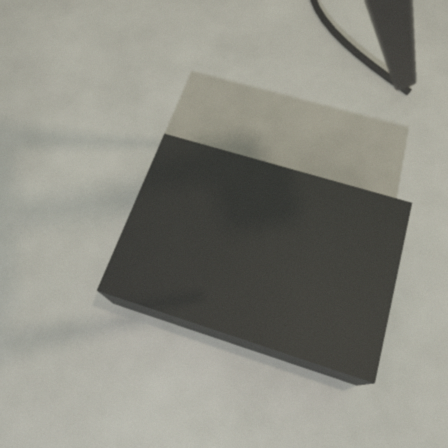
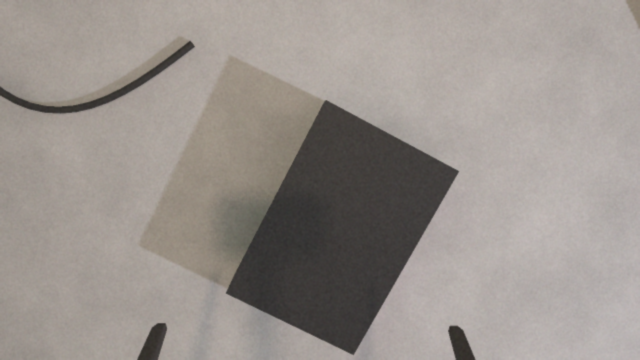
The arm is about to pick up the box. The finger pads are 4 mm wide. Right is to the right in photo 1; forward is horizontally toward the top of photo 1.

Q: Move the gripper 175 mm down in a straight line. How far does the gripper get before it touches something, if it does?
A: About 170 mm
